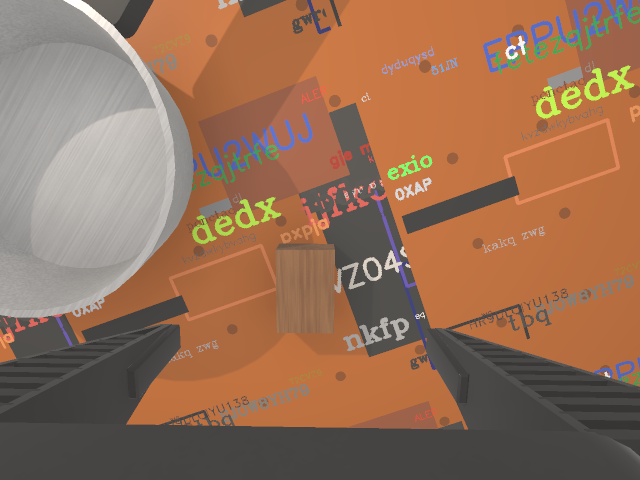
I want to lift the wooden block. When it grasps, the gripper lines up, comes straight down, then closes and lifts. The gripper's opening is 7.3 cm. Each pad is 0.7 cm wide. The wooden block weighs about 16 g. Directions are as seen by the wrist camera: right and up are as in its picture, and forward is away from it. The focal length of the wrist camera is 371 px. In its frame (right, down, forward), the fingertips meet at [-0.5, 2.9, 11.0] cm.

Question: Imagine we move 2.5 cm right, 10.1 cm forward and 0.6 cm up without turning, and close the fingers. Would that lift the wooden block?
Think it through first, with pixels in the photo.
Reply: Open fingertips: [291, 279] and [419, 280]
Their height above the table: 0.6 cm
Way in: a finger hits the wooden block at [285, 291].
Answer: No.
